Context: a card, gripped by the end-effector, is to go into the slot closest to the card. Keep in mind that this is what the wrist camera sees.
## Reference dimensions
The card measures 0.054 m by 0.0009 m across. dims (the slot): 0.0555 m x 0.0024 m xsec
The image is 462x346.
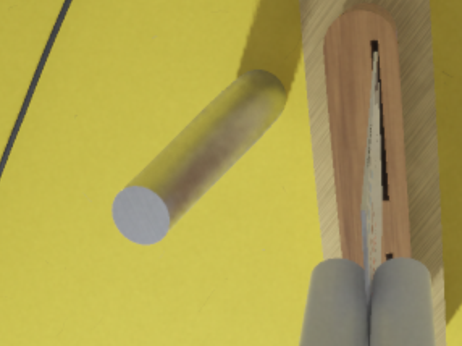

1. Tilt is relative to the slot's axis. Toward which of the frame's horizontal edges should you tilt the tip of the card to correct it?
Toward the bottom edge
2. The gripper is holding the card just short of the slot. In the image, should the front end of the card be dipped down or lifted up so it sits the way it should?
down
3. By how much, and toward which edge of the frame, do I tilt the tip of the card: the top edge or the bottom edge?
11° toward the bottom edge
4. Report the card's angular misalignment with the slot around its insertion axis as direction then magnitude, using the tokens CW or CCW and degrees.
CW 3
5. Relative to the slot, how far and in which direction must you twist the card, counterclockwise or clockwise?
Twist it 3° counterclockwise.
